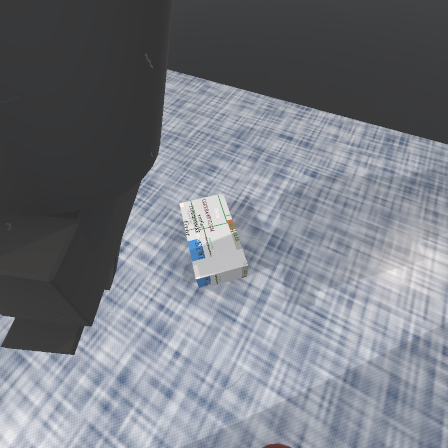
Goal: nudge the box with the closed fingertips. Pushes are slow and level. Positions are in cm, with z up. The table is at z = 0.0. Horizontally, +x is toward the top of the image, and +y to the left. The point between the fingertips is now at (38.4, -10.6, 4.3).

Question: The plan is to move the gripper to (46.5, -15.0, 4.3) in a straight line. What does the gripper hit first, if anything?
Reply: Nothing
